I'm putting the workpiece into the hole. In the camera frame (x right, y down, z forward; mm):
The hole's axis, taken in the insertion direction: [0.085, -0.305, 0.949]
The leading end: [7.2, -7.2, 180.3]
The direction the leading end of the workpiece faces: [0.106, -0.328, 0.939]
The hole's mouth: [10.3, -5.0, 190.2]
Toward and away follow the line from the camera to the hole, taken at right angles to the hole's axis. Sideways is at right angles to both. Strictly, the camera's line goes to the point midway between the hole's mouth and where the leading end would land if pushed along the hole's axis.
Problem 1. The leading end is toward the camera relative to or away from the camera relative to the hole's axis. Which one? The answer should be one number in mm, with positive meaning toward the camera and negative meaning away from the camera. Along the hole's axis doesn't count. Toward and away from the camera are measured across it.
+4.8

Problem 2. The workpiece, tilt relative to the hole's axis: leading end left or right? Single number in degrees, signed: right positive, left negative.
+1

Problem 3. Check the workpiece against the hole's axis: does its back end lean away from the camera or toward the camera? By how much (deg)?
2° away

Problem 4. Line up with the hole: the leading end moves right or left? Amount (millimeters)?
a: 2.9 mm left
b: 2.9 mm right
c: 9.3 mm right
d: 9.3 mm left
b
